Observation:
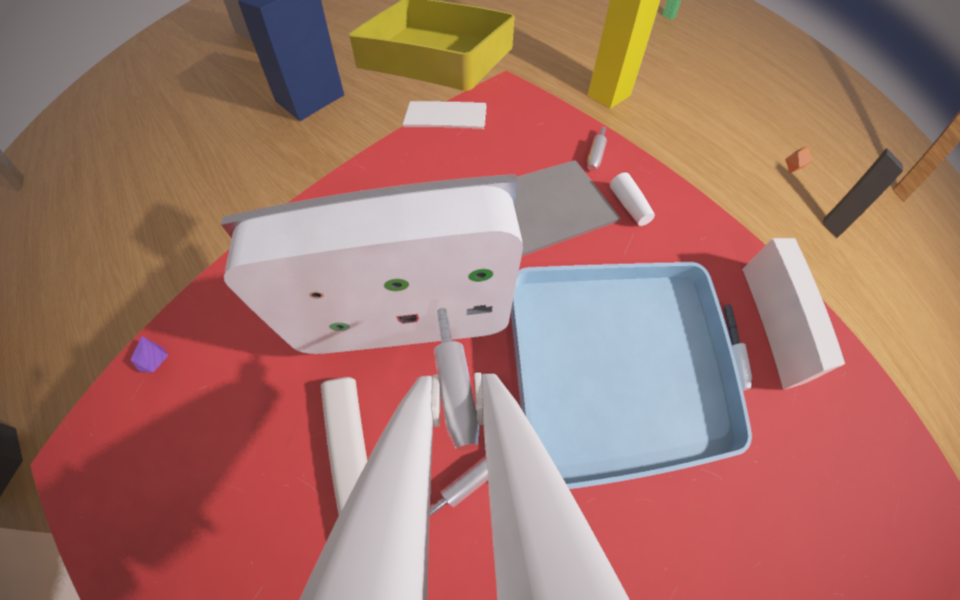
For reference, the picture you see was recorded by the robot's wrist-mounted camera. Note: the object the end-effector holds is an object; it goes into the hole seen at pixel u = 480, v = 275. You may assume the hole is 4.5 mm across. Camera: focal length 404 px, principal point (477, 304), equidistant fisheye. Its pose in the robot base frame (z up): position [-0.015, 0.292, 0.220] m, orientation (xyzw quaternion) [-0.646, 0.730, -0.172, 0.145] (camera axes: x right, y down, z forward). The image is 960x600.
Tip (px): (441, 309)
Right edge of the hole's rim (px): (486, 274)
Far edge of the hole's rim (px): (480, 278)
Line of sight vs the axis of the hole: 60 degrees
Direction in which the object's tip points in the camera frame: [-0.19, -0.79, 0.58]
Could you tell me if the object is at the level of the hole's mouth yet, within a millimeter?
No
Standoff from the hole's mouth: 10.7 mm
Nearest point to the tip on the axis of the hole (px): (484, 299)
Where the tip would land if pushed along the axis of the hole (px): (439, 285)
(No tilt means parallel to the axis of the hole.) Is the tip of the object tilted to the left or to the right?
The tip is tilted to the left.
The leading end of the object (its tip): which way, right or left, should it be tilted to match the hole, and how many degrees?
Right, 4°
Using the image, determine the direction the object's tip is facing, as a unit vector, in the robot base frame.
[0.98, 0.07, -0.18]
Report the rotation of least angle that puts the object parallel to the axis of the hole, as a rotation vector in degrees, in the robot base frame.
[0, -10, -3]
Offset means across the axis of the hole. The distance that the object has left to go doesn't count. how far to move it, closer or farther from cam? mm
closer, 4.1 mm
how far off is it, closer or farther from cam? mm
farther, 4.1 mm
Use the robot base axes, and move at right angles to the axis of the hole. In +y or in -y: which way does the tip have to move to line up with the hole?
-y
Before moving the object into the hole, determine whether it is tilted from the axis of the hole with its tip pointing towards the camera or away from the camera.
Away
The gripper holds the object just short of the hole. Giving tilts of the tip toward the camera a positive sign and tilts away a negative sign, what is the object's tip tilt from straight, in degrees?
-10°
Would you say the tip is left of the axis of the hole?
Yes
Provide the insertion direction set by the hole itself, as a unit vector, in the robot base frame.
[1.00, 0.01, 0.00]
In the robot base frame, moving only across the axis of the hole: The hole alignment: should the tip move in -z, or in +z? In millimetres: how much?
+z, 4.7 mm
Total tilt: 11 degrees
